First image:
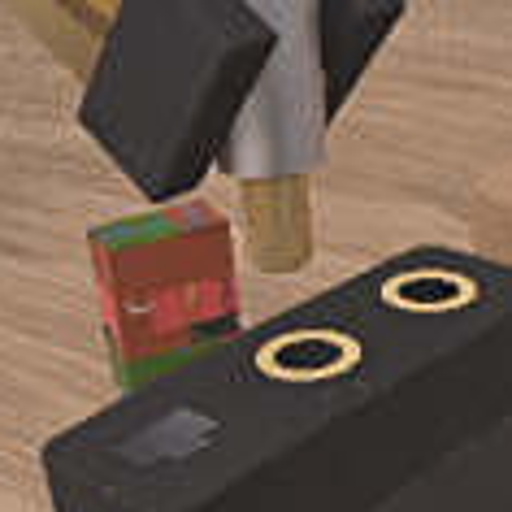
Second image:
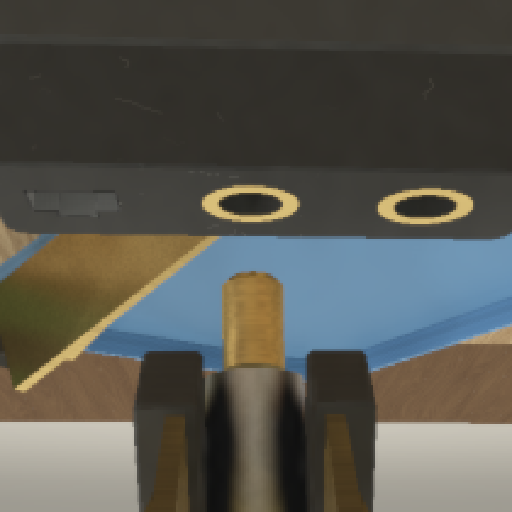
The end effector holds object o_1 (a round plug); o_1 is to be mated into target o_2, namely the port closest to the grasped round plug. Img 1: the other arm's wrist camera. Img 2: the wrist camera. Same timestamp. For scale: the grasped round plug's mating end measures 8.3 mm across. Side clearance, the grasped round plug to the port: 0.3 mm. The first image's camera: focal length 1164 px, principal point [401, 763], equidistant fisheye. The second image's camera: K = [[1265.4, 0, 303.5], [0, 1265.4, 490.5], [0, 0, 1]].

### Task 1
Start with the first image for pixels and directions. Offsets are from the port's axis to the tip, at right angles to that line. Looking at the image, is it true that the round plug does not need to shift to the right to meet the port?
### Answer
No
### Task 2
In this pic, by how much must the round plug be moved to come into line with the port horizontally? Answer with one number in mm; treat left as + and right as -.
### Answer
-2.5 mm
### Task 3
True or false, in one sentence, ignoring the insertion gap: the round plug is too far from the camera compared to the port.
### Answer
True, it is too far from the camera.
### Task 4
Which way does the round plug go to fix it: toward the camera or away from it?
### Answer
Toward the camera, 2.8 mm.
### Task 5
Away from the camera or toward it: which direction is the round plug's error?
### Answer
Away from the camera.
